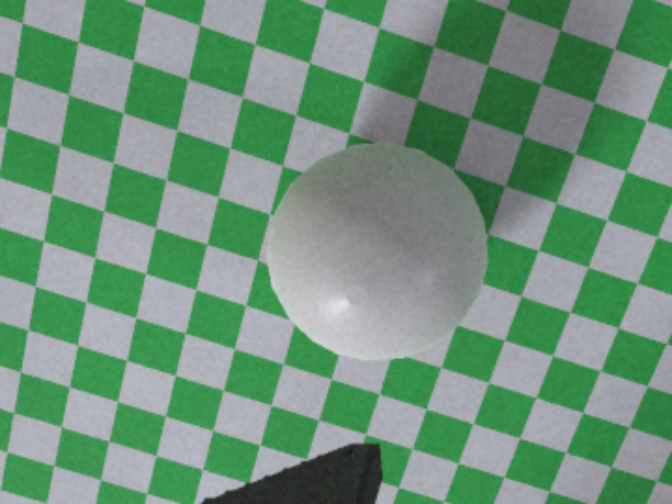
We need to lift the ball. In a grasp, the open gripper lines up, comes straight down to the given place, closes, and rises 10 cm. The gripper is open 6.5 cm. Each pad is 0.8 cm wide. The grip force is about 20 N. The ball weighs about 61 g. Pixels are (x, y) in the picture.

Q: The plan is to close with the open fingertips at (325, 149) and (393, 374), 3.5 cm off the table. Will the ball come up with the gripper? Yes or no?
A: Yes
